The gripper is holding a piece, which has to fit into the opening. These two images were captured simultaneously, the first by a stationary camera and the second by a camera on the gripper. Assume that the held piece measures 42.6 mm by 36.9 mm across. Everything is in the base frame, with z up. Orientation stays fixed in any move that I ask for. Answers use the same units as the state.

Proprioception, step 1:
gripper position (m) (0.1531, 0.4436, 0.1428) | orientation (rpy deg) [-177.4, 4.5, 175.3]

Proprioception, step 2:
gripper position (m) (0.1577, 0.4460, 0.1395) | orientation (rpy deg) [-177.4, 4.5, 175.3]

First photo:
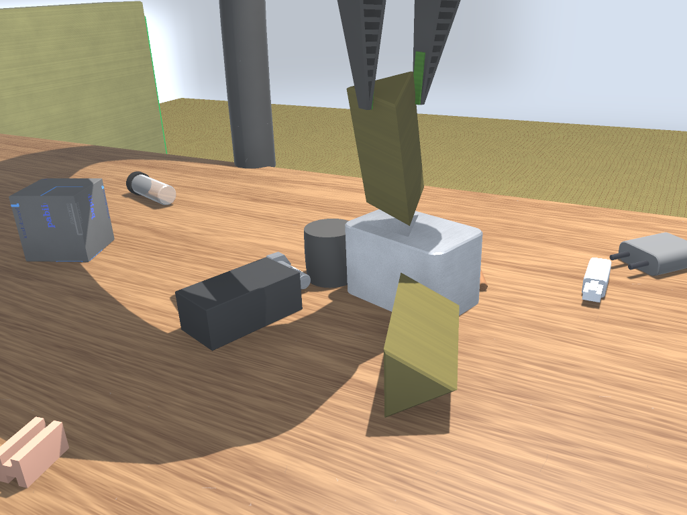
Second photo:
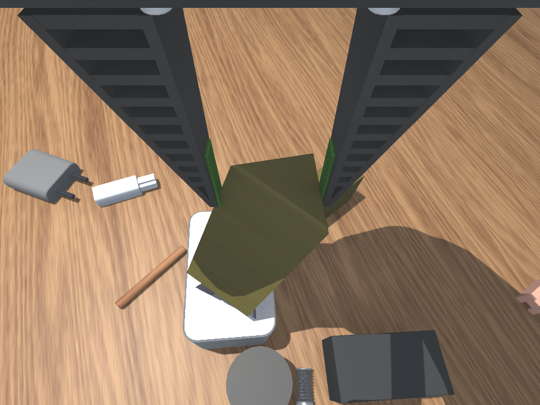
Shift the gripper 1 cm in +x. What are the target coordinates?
(0.1677, 0.4460, 0.1395)
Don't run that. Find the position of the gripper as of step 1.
(0.1531, 0.4436, 0.1428)
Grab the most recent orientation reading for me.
[-177.4, 4.5, 175.3]
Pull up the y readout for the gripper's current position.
0.4460 m
